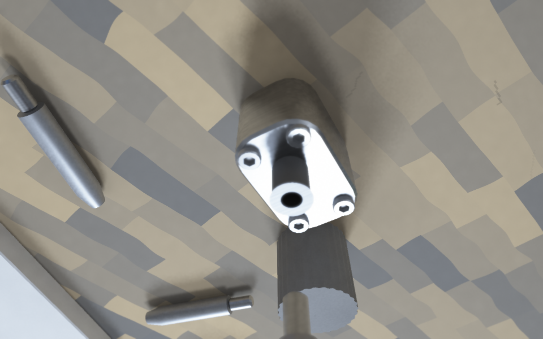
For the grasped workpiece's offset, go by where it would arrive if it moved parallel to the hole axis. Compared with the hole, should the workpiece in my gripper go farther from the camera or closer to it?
It should go closer to the camera.
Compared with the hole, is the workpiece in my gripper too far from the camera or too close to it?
It's too far from the camera.
